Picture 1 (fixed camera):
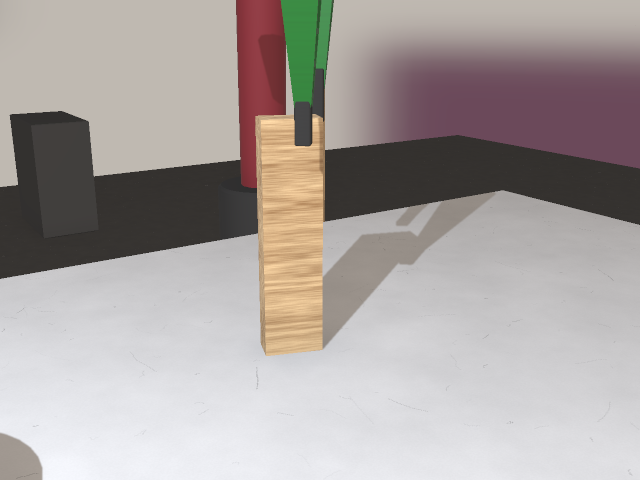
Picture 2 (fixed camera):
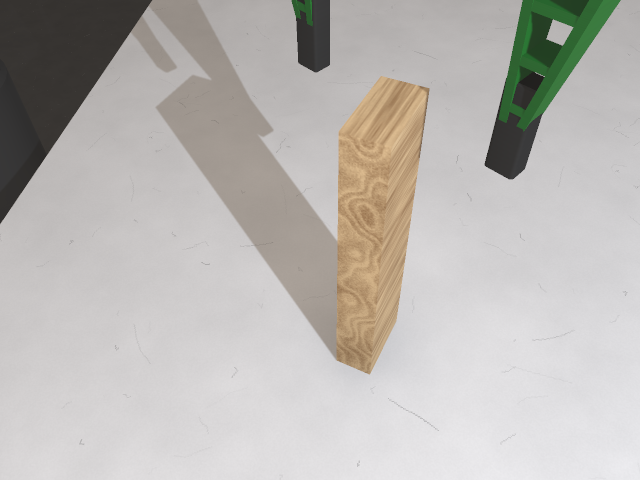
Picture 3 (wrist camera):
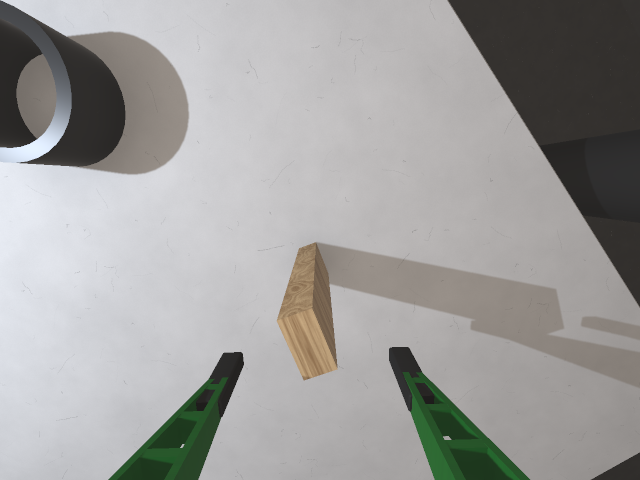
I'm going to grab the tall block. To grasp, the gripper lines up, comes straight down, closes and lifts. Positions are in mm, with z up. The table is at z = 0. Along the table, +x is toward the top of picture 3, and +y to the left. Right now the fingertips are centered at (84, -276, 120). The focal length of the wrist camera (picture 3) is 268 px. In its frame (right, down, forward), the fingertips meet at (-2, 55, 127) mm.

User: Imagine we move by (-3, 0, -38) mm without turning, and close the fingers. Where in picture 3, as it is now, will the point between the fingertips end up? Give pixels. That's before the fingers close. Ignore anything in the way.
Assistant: (316, 322)

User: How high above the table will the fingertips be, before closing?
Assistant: 82 mm

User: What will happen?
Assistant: It's held firmly, and lifts cleanly.
